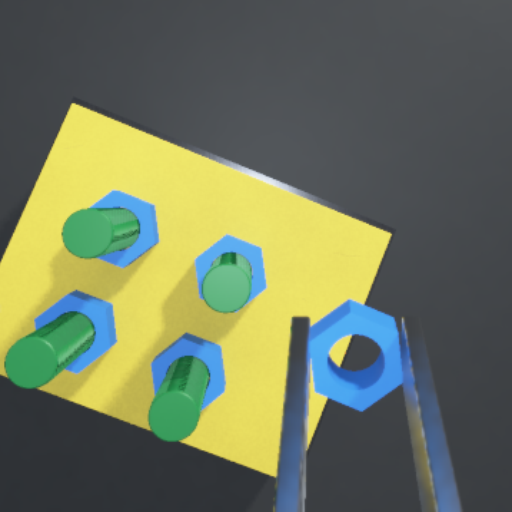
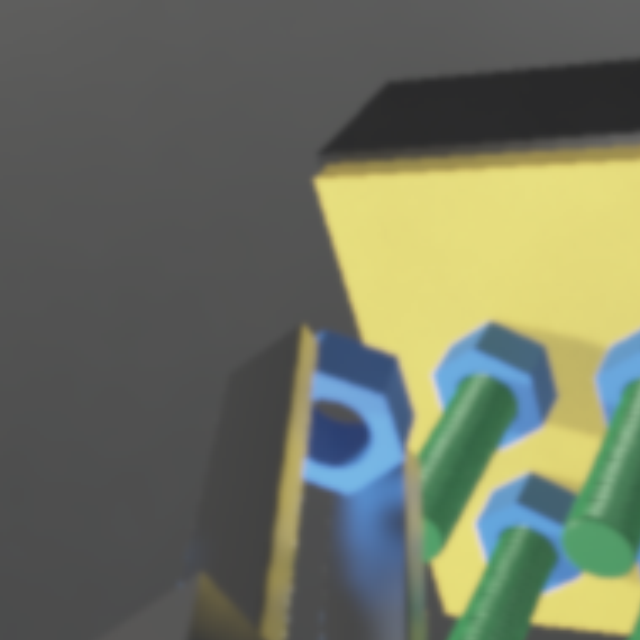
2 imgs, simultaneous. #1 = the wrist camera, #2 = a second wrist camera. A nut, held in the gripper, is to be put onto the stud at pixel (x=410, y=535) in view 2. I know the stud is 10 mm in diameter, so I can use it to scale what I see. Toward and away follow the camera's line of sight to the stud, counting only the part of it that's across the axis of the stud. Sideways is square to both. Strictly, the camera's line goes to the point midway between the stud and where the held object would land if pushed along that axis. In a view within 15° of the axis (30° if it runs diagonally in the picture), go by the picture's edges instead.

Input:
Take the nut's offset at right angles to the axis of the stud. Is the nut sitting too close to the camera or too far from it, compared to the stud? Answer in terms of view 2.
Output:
Too close

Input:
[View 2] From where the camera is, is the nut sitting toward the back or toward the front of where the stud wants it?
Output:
front

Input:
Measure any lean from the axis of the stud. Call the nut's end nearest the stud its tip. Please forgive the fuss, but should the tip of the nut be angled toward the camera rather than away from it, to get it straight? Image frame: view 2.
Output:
Yes

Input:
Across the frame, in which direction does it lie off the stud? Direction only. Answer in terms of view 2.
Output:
left

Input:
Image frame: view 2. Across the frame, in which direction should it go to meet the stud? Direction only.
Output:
right

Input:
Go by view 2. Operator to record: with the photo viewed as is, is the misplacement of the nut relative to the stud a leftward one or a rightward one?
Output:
Leftward

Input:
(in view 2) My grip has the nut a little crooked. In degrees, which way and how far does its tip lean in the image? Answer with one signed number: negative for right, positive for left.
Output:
10°

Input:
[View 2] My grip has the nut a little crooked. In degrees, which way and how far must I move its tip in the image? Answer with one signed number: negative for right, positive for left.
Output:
-10°

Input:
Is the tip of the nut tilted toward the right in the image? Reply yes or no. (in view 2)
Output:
no
